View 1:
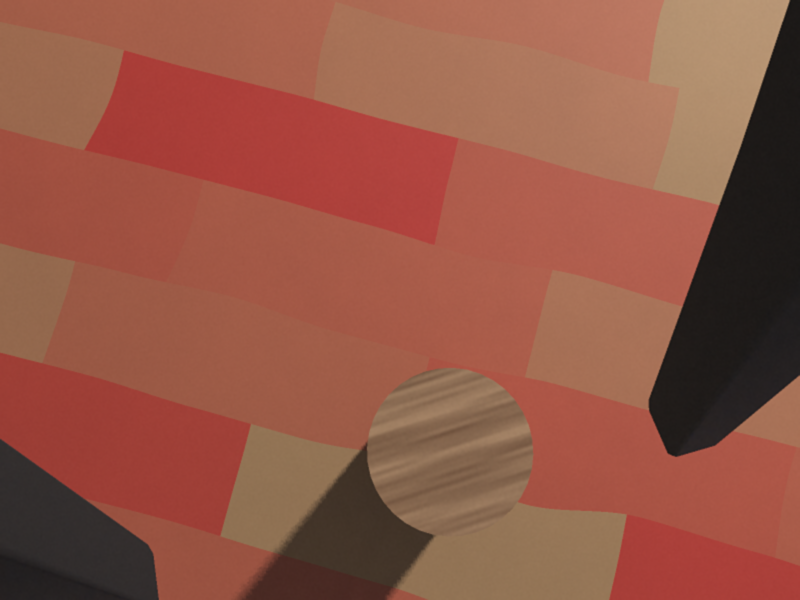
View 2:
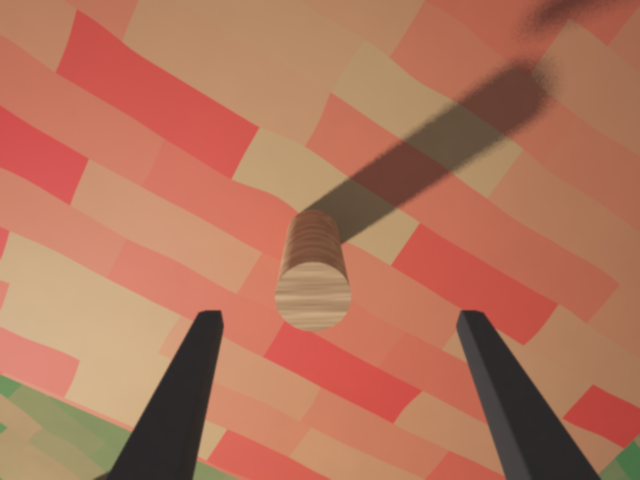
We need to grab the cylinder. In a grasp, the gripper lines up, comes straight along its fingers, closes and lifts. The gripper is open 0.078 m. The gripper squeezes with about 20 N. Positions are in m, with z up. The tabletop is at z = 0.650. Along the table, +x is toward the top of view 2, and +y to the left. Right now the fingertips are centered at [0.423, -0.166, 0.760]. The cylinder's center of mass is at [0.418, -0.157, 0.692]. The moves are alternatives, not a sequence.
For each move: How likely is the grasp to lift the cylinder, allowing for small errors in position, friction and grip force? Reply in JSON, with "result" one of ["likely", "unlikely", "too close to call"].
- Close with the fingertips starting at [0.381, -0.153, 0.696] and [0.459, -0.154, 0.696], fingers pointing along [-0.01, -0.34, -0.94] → {"result": "likely"}
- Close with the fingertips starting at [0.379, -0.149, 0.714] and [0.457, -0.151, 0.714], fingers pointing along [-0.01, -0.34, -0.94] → {"result": "likely"}
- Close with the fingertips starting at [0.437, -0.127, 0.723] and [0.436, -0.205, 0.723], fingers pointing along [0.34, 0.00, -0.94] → {"result": "unlikely"}
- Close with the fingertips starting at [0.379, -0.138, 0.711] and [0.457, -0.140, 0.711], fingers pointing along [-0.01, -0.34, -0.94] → {"result": "unlikely"}
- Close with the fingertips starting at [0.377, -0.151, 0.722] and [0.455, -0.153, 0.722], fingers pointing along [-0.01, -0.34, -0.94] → {"result": "likely"}
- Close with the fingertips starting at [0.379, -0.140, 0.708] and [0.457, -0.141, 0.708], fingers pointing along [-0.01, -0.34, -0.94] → {"result": "unlikely"}
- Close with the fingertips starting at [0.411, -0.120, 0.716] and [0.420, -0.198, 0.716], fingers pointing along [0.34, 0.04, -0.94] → {"result": "likely"}
